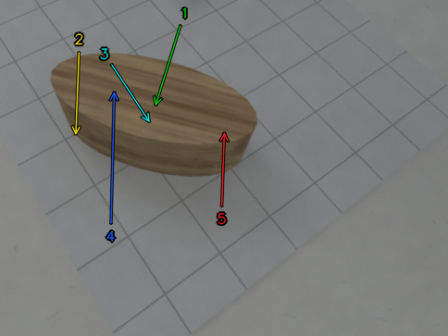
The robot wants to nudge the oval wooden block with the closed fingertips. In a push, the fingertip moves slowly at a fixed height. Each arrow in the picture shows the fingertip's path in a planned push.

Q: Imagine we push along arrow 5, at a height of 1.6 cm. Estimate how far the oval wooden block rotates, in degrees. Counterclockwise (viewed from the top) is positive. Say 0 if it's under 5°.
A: 36

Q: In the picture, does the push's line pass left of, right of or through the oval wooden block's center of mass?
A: Right of it

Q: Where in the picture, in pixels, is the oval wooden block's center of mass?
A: [153, 116]

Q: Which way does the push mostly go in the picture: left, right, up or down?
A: up

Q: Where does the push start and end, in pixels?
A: From [221, 206] to [224, 133]
